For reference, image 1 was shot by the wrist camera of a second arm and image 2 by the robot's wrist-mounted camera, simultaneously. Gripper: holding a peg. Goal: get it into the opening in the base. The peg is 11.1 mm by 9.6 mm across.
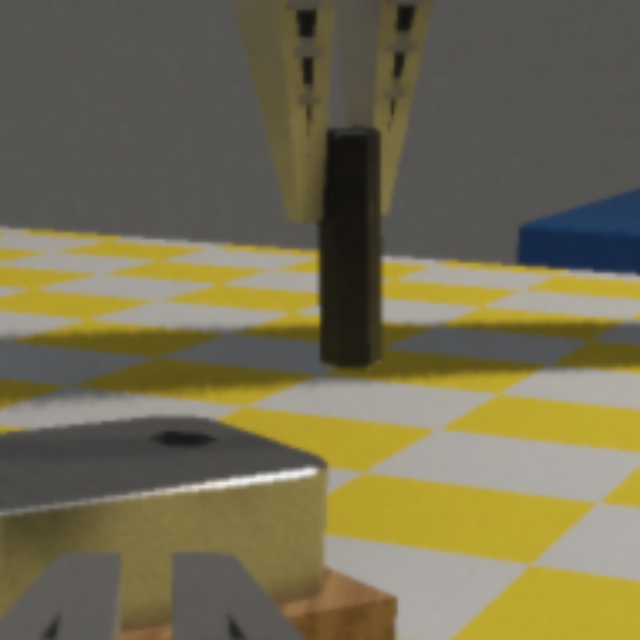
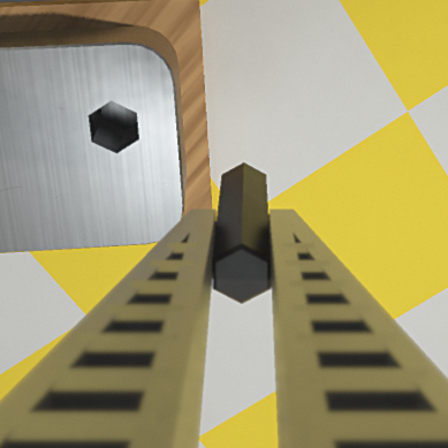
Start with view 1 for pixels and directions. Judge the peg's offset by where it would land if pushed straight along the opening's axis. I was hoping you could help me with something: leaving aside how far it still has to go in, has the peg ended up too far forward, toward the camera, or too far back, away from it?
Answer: back
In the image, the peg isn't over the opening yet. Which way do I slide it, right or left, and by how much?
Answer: Left, 29.5 mm
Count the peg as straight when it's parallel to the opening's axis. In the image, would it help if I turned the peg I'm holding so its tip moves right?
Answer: No
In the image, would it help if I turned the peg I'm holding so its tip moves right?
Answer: No
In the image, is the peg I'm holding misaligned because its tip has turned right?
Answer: Yes
